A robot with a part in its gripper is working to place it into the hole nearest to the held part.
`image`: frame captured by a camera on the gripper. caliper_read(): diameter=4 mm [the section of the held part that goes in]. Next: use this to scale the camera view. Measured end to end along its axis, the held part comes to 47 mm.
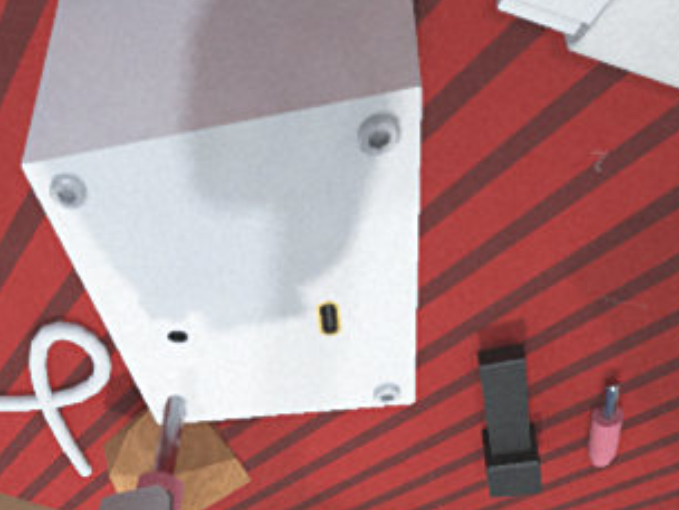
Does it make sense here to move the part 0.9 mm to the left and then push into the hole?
Not yet. Tilt the part's rear end 5 degrees to the right, pivoting on its tip. Then make that move, and push it straight in.

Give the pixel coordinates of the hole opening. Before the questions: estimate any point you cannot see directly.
(177, 336)

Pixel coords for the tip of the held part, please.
(177, 398)

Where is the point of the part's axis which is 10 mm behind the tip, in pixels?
(168, 444)

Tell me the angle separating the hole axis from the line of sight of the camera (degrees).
52

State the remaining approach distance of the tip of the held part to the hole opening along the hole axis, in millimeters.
14.7 mm

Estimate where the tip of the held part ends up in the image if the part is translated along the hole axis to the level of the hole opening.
(182, 335)
